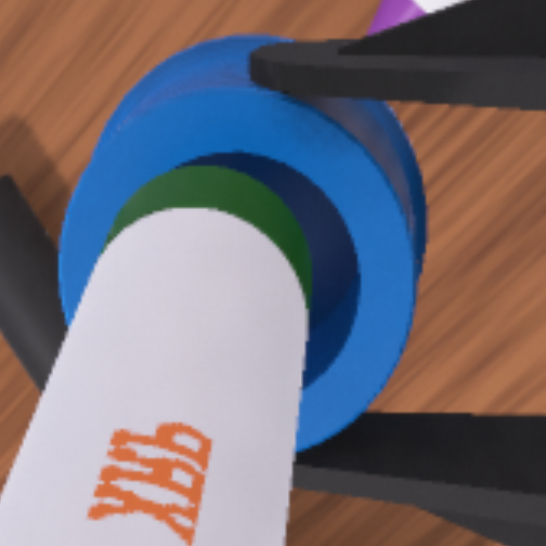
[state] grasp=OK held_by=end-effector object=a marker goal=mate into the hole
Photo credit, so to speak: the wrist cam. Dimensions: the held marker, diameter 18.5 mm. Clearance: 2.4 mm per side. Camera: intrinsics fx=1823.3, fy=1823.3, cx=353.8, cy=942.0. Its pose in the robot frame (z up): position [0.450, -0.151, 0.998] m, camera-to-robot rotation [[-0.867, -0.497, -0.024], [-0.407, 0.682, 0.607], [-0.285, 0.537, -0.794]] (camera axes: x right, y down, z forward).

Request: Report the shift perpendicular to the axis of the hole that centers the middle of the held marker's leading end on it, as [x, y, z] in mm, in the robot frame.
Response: [-2.9, 2.4, -0.3]
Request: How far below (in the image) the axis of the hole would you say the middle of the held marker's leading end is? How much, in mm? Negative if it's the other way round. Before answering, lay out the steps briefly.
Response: Leading end at (209, 271), hole at (237, 283)
Gap along the axis ≈ 11.2 mm
Pushed straight in, it lands at (219, 246)
Its miss has a component of 37.8 px up in the image
Scale that way ≈ 11.06 px/mm
Offset = 37.8 / 11.06 = 3.4 mm
=> -3.4
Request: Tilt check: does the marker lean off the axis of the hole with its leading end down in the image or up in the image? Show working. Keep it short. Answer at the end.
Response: Leading end at (209, 271)
50 mm back along its center line: (149, 508)
If it were straight, that would be at (146, 432)
The difference has a component of 76.4 px down in the image
At about 14.9 px/mm, that's 76.4 / 14.9 = 5.1 mm
Its tail end leans asin(5.1 / 50) = 6° that way, so its leading end points up in the image
=> up
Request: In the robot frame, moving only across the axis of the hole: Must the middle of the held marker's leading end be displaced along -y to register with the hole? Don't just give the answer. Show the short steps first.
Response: Move right ≈ 1.6 mm, along [-0.87, -0.41, -0.27]
Move down in the image ≈ 3.4 mm, along [-0.44, 0.90, 0.04]
y: 1.6 × -0.41 + 3.4 × 0.9 = 2.4 mm
=> no
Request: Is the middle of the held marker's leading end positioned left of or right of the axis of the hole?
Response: left
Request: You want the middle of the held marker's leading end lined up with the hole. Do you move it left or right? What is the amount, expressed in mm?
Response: 1.6 mm right
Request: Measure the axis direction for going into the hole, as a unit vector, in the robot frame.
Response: [0.23, 0.15, -0.96]
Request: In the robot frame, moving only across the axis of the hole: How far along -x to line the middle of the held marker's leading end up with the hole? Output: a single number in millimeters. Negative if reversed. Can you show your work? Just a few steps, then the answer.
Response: Move right ≈ 1.6 mm, along [-0.87, -0.41, -0.27]
Move down in the image ≈ 3.4 mm, along [-0.44, 0.90, 0.04]
x: 1.6 × -0.87 + 3.4 × -0.44 = -2.9 mm
=> 2.9
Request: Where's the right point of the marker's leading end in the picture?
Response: (301, 271)
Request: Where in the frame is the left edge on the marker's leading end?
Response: (117, 271)
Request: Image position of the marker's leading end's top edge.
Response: (204, 174)
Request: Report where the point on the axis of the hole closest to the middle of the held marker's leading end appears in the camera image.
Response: (229, 311)
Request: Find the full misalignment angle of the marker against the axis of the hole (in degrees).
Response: 6
